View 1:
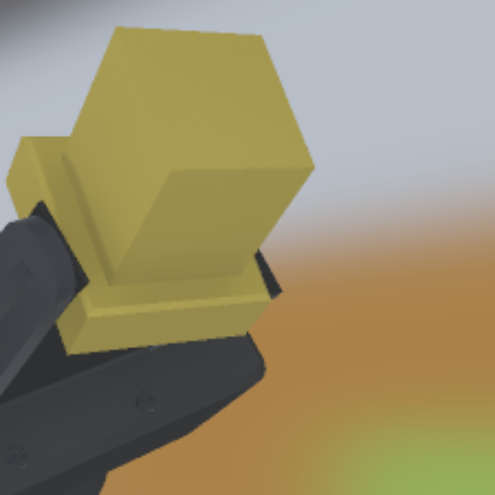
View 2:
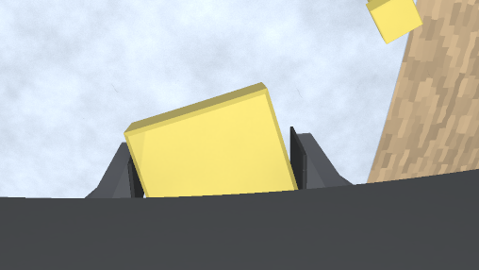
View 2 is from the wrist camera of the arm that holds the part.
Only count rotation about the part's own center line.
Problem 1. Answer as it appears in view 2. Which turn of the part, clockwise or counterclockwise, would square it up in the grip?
clockwise
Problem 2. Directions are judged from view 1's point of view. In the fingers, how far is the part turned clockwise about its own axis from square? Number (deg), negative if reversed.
15
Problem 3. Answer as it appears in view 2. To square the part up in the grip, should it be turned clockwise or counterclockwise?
clockwise
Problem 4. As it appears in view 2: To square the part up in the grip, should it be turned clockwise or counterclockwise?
clockwise
